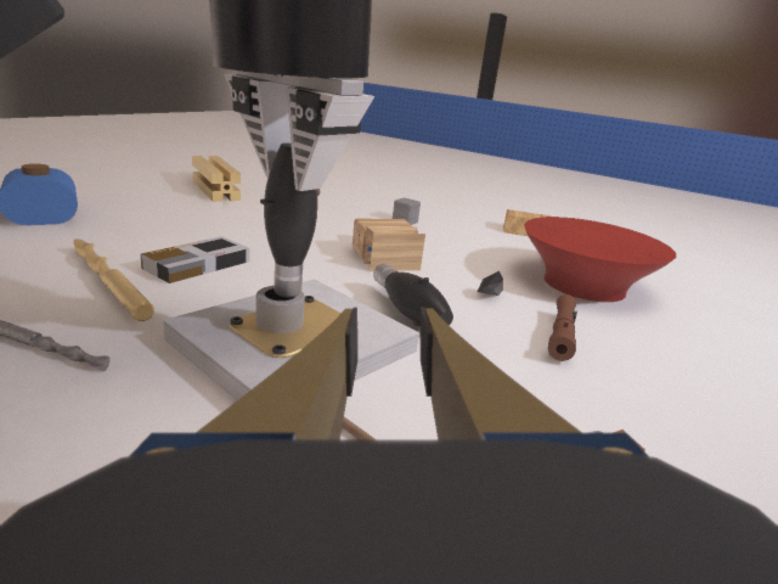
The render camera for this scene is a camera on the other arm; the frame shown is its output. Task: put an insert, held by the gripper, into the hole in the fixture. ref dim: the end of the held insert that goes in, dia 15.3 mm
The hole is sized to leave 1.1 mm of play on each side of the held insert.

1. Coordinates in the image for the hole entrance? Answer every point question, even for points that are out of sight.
(280, 294)
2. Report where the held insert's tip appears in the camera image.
(287, 292)
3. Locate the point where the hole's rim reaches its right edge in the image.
(296, 294)
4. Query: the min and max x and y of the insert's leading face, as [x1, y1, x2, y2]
[275, 287, 300, 297]
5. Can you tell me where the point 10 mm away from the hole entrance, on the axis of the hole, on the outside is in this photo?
(281, 277)
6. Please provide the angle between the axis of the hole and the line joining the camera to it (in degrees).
65
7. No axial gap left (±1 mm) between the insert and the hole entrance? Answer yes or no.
Yes
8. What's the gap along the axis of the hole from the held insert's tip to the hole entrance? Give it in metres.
0.000 m
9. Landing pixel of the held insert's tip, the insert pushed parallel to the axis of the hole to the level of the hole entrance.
(287, 292)
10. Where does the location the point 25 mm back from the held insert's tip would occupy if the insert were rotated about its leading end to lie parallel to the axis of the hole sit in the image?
(289, 249)
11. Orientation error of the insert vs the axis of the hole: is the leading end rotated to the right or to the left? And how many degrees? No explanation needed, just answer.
0°
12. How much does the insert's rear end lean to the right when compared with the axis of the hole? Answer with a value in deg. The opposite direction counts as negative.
0
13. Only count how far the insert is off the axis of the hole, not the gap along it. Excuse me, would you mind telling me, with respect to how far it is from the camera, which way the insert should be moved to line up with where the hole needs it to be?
Nearer the camera
